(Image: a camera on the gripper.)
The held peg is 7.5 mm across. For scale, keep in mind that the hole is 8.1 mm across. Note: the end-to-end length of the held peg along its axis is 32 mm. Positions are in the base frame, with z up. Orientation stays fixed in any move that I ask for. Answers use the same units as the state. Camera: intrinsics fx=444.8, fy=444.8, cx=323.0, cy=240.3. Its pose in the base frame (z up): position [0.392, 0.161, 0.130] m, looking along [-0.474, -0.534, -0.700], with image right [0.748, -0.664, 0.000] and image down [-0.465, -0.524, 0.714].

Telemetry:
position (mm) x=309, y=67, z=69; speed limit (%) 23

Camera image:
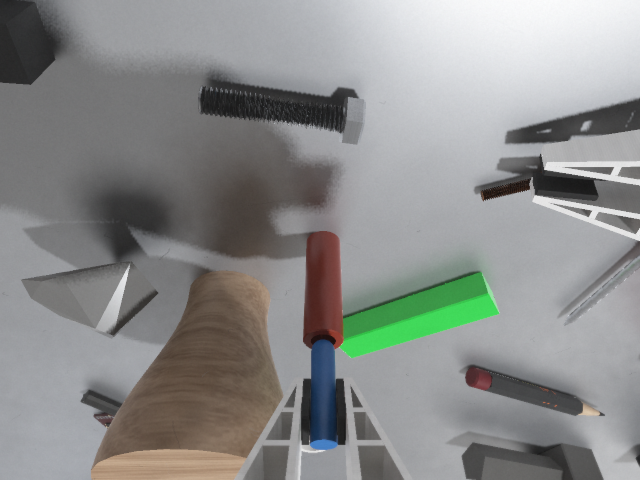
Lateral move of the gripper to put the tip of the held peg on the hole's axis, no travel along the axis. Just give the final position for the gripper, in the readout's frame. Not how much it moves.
x=309, y=67, z=69
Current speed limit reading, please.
23%
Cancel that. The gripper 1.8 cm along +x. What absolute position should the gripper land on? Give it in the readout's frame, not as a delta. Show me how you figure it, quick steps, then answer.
Now at x=309, y=67, z=69
Move by x=18, y=0, z=0
x: 309 + 18 = 327
y: 67 + 0 = 67
z: 69 + 0 = 69
So: x=327, y=67, z=69
